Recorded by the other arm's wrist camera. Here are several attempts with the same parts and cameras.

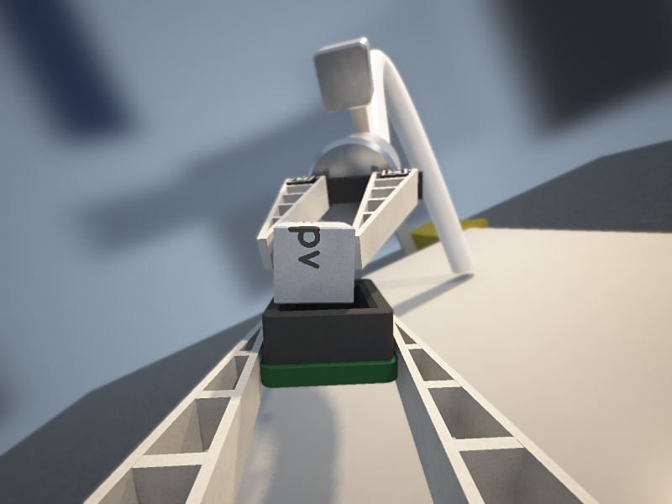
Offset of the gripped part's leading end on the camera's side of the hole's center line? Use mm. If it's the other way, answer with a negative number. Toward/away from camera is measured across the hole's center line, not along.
1.0
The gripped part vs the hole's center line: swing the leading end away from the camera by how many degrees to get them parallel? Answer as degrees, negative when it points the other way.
-1
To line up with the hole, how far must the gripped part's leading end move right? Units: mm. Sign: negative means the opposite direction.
5.5
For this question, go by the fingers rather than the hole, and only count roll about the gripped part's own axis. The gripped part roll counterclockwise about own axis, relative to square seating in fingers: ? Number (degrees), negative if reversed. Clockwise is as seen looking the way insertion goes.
18
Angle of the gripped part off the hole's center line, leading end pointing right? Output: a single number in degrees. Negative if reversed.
-3
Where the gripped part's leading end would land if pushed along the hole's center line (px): x=314, y=294
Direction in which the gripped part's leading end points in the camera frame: [-0.02, 0.99, 0.15]

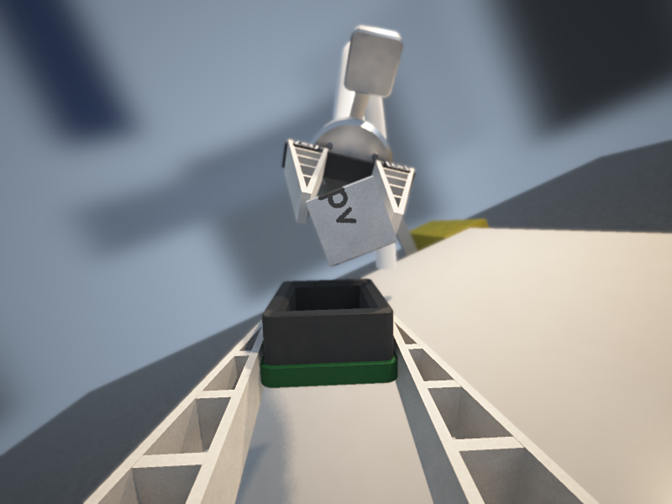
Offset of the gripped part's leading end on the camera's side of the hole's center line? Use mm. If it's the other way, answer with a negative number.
-10.7
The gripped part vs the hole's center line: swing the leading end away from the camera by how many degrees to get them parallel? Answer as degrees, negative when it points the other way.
2
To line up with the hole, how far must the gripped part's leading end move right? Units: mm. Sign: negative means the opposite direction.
-14.0
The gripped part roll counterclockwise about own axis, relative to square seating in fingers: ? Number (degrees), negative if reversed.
-2
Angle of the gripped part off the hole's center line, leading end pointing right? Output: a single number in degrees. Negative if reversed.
20
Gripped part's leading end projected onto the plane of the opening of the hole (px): x=360, y=286
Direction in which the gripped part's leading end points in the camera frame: [0.36, 0.93, 0.08]
